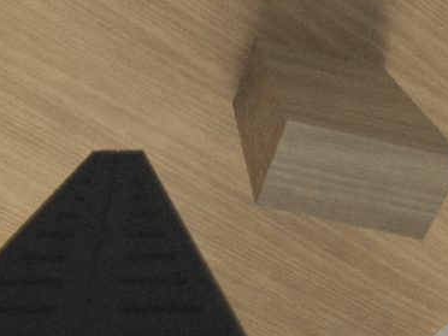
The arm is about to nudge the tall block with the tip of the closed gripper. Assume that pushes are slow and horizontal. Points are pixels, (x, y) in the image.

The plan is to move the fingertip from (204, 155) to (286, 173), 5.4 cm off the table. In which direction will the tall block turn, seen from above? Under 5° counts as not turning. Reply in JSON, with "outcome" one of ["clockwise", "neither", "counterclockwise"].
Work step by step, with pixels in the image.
In the image, it goes mostly right.
The center of mass is at (329, 127). Projected to the push's height, it's at (340, 148).
The push's line passes below the center of mass.
Pushing right, below the center of mass, turns it counterclockwise.
Answer: {"outcome": "counterclockwise"}
